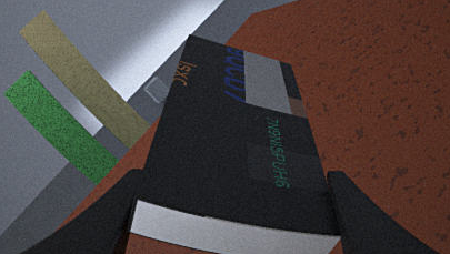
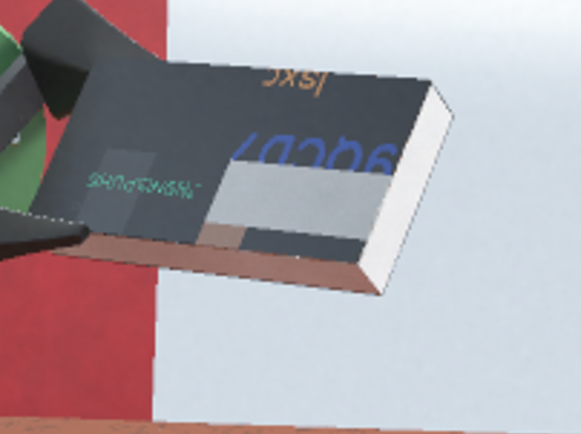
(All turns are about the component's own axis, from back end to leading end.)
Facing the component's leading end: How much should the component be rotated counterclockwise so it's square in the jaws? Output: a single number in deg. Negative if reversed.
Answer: -19
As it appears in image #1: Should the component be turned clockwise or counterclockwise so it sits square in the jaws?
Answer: Counterclockwise
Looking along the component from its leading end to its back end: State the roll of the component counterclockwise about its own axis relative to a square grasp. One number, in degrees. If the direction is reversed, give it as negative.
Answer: 19
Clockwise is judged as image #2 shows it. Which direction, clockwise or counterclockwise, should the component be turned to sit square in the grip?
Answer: Clockwise
